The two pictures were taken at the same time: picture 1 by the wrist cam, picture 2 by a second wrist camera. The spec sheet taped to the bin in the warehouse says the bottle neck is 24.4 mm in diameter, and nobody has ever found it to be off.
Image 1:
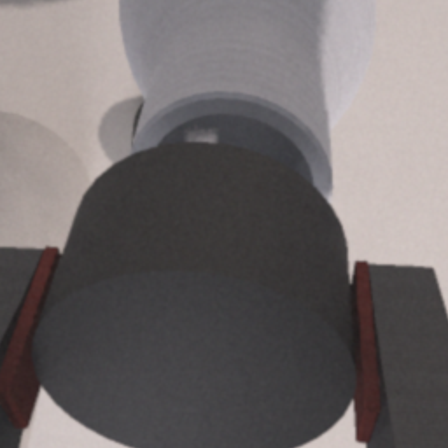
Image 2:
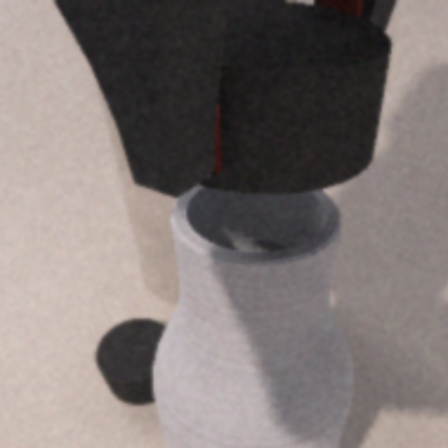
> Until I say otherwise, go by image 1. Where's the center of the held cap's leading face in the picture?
(212, 262)
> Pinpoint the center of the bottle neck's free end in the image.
(230, 193)
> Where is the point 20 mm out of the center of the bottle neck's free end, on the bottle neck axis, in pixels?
(216, 319)
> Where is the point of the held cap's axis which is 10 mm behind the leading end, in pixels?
(203, 333)
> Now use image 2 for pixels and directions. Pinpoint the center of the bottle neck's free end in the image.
(256, 209)
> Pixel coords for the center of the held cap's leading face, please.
(261, 137)
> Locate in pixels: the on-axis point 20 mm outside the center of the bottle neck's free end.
(257, 88)
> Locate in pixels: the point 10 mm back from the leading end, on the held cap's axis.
(262, 72)
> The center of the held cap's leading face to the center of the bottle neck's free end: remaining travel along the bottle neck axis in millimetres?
12.0 mm
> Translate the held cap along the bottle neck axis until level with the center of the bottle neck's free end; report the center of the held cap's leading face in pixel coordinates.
(260, 206)
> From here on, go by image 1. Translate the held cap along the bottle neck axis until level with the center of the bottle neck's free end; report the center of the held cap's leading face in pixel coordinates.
(221, 192)
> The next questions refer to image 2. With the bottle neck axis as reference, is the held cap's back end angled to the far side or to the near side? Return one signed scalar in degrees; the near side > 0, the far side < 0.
0
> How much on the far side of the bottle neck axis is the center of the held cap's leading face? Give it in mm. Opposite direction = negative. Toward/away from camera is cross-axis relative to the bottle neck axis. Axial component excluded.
+0.9
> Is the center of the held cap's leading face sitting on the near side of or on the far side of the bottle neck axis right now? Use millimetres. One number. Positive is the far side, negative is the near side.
+0.9
